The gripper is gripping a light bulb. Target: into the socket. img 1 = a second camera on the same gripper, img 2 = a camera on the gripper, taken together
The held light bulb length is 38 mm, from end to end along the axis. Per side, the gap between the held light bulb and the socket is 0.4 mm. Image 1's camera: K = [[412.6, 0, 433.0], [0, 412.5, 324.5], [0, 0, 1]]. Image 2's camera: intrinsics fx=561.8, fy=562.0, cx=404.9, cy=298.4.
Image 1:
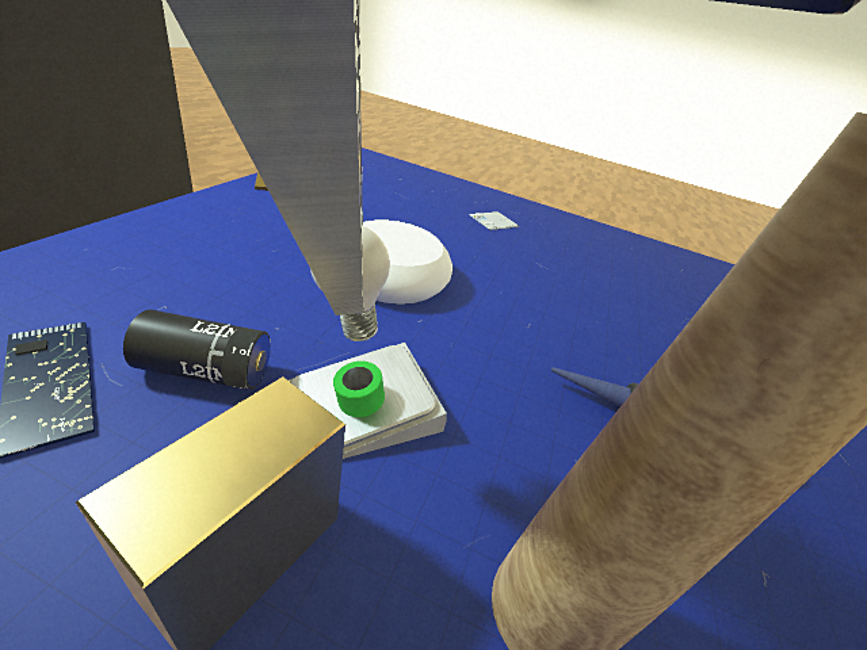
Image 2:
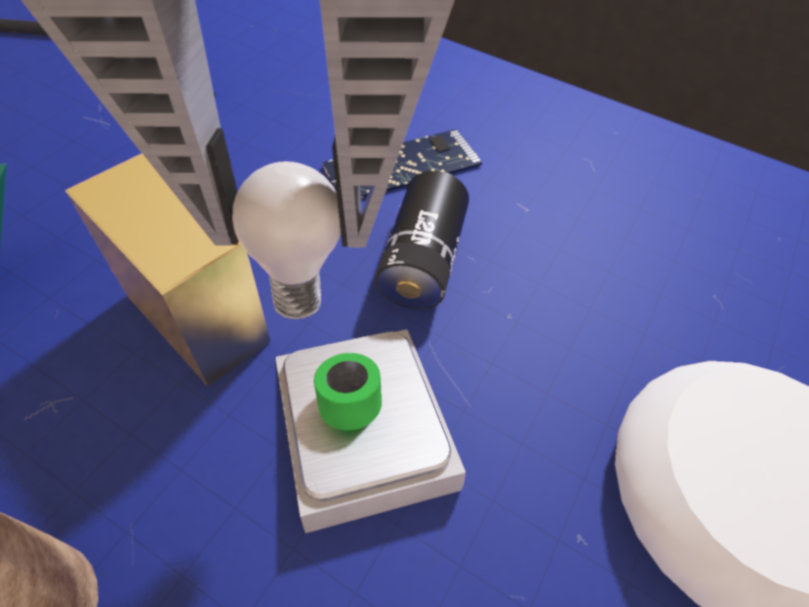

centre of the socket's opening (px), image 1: (357,378)
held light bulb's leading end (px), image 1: (360,331)
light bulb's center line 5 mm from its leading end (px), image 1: (359,319)
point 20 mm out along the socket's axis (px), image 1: (350,343)
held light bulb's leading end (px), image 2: (297,304)
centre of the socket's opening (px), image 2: (347,376)
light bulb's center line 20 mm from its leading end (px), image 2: (291,240)
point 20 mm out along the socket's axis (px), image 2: (341,329)
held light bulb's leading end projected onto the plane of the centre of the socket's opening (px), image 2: (313,390)
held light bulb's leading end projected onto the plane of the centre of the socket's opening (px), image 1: (371,394)

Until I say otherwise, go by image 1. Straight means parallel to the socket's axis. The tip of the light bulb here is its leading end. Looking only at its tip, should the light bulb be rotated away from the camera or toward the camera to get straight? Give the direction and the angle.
Away from the camera, 4°

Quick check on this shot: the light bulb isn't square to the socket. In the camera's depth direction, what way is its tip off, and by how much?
Toward the camera, 4°

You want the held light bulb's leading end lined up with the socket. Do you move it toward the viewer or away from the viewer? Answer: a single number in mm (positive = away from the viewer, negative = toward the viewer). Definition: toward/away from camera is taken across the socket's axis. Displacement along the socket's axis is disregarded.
10.0

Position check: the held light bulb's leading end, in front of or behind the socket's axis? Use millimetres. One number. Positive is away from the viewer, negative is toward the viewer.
-10.0

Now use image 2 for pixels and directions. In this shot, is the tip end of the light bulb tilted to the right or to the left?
It's tilted to the left.

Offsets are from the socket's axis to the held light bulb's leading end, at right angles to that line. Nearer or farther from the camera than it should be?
nearer

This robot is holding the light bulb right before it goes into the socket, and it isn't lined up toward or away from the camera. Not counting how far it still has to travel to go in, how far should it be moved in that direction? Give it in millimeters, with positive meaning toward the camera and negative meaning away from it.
-3.2 mm
